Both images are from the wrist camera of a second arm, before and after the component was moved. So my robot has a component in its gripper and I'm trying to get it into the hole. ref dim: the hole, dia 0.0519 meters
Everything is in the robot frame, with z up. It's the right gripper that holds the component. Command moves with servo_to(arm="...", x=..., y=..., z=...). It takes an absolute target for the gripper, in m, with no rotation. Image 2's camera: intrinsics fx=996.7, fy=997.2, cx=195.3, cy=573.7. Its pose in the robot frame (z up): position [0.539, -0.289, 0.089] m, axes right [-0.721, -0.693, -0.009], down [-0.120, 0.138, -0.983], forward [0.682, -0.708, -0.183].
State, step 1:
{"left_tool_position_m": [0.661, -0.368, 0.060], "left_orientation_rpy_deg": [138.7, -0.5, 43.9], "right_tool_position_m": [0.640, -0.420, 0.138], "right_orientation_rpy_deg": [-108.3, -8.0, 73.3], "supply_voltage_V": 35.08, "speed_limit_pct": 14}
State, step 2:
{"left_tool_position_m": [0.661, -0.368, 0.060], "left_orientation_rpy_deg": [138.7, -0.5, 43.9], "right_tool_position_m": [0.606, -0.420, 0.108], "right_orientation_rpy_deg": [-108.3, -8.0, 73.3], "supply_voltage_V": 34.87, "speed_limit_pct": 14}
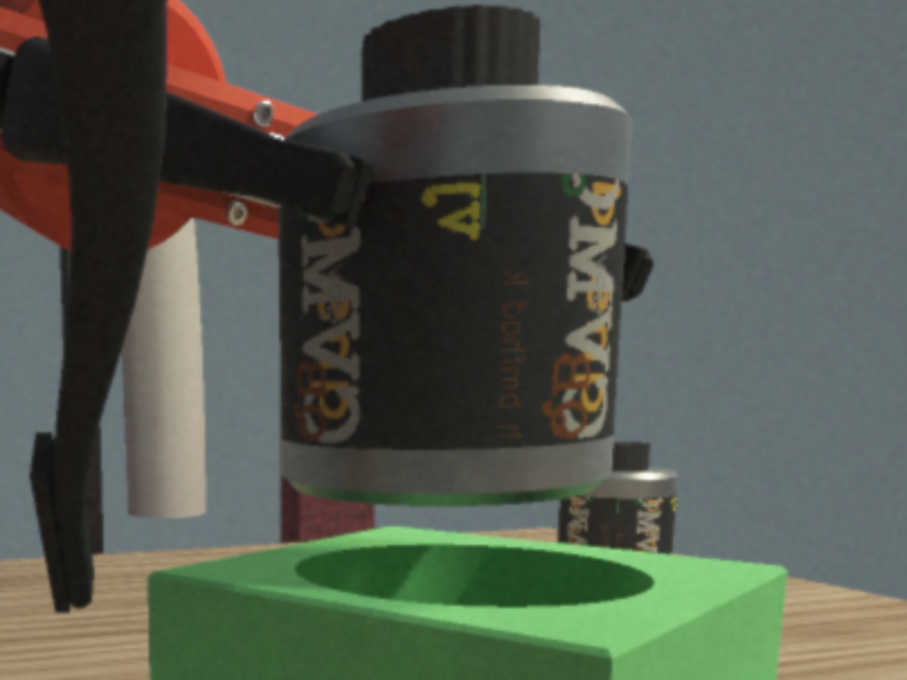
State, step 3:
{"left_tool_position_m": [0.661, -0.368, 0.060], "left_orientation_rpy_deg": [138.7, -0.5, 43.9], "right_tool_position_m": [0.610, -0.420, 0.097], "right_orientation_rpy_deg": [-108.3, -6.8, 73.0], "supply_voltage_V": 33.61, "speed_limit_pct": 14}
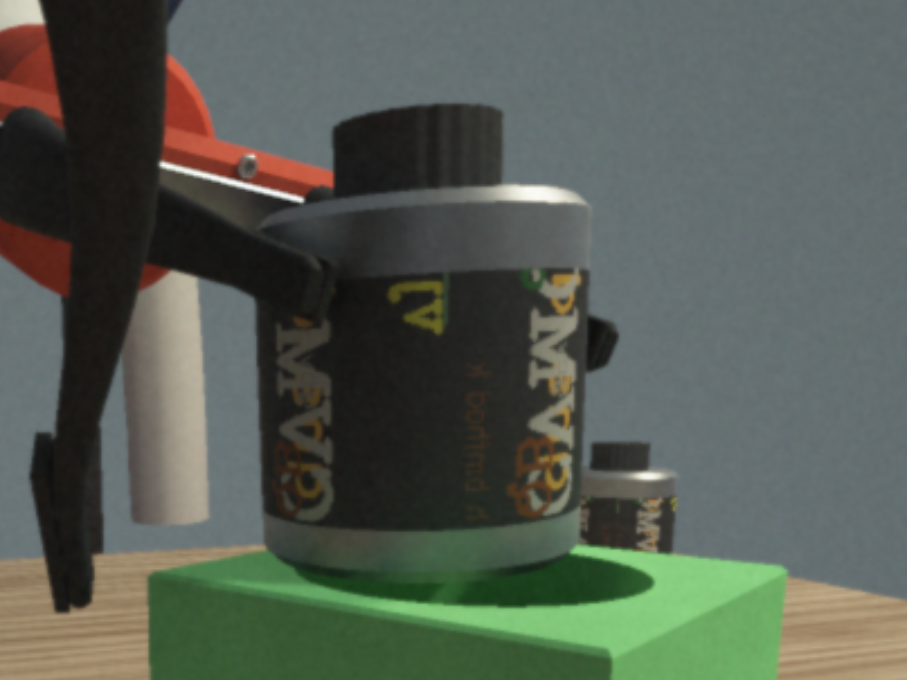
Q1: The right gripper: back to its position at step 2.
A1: servo_to(arm="right", x=0.606, y=-0.420, z=0.108)
